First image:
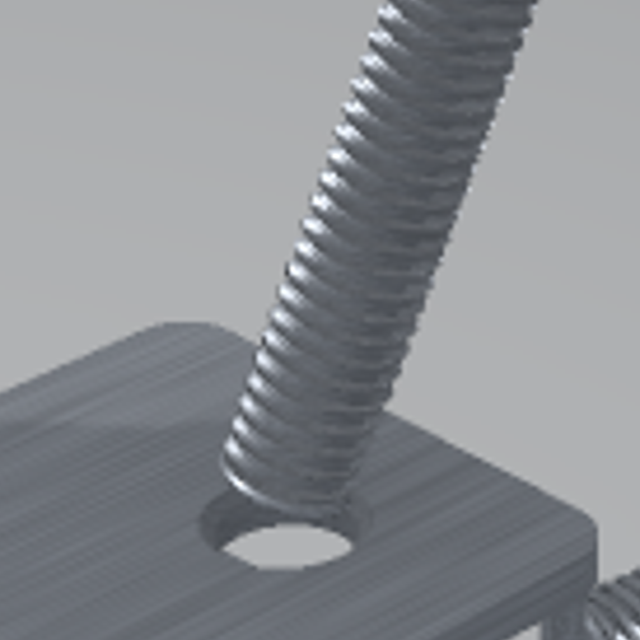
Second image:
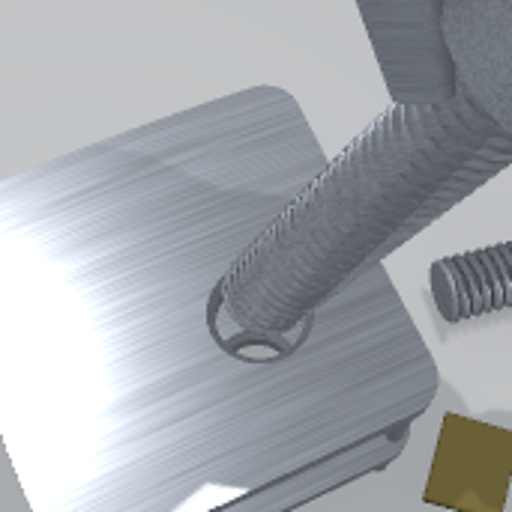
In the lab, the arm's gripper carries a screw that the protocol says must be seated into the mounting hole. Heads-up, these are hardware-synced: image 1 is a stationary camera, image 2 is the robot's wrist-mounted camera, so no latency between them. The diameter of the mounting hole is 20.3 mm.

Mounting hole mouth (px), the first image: x=286, y=521
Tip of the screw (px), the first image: x=283, y=484
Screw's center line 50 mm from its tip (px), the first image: x=399, y=166
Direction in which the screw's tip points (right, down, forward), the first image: [-0.33, 0.87, 0.37]
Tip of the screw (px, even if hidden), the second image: x=262, y=295
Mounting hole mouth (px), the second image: x=260, y=312
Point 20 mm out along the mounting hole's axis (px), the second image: x=262, y=274
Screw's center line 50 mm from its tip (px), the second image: x=367, y=202
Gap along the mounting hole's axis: 4.6 mm
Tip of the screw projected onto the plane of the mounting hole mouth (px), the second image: x=261, y=303
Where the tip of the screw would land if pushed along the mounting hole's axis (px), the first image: x=284, y=513

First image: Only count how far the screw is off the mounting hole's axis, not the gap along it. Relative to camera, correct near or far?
Near

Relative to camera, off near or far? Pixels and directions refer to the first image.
Far

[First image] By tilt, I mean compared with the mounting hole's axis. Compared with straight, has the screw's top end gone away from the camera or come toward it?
Away
